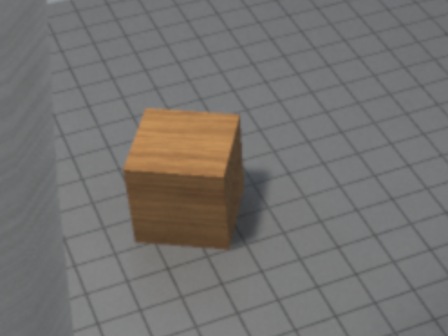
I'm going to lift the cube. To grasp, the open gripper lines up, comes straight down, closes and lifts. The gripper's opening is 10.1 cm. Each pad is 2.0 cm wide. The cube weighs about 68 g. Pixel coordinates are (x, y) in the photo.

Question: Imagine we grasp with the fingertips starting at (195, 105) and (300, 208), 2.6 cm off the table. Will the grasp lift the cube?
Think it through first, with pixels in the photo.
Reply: Way in: clear.
The fingers overlap it by 2.2 cm from their tips.
They meet a corner or a slope.
That's too steep for friction to hold.
Answer: No
